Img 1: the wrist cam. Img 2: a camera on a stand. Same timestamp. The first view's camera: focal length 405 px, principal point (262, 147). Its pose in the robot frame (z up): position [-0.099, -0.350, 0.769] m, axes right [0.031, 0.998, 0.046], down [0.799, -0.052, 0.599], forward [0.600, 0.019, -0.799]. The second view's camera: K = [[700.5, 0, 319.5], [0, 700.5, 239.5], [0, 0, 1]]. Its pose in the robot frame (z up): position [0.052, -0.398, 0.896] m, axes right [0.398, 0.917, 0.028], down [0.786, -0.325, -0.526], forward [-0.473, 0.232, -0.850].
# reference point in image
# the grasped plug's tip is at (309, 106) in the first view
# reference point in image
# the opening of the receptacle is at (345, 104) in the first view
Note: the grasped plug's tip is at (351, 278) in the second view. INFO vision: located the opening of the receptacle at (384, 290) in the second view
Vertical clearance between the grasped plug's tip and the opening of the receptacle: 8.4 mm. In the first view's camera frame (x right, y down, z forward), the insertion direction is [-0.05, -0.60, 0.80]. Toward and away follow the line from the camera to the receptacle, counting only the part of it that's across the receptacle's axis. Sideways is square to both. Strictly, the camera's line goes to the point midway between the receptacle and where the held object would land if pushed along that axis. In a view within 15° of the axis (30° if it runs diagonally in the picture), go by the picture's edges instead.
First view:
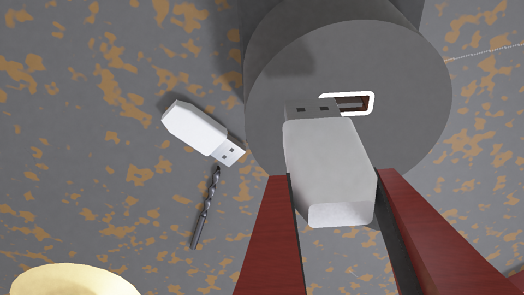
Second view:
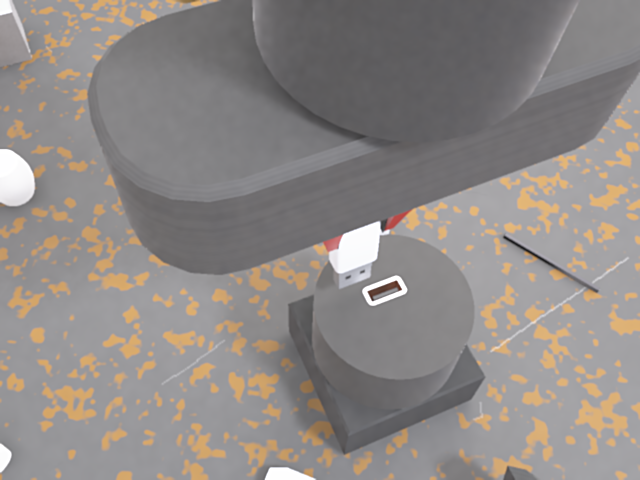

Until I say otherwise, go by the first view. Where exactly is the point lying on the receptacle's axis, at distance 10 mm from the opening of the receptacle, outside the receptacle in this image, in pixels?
(354, 125)
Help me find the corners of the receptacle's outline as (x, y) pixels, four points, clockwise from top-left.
(322, 97), (370, 94), (367, 111), (321, 113)
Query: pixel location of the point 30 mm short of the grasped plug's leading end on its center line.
(331, 183)
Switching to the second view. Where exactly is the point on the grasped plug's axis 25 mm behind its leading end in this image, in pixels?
(354, 236)
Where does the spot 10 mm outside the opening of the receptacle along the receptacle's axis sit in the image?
(387, 277)
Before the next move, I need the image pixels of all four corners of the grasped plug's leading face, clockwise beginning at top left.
(333, 279), (364, 267), (370, 277), (338, 289)
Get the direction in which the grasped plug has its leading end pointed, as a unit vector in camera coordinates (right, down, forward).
[0.00, 0.58, 0.82]
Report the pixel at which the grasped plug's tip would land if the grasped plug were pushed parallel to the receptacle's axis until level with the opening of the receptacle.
(350, 289)
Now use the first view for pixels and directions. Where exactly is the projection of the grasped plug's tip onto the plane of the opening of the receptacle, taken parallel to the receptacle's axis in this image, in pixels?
(304, 89)
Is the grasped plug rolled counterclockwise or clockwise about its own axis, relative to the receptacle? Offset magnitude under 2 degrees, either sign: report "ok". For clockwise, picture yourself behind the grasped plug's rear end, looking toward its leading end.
ok
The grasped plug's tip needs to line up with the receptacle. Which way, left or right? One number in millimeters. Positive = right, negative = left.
9
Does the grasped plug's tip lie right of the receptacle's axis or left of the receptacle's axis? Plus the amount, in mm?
left, 9 mm
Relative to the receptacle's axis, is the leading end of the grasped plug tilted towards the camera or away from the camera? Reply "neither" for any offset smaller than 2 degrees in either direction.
away
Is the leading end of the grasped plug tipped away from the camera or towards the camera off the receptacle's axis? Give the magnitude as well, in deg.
away, 3.7 degrees
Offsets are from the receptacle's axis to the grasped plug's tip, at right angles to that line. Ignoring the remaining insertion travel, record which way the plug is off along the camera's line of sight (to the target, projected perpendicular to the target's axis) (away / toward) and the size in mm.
Toward, 8 mm
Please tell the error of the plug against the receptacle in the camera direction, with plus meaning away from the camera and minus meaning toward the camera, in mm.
-8 mm
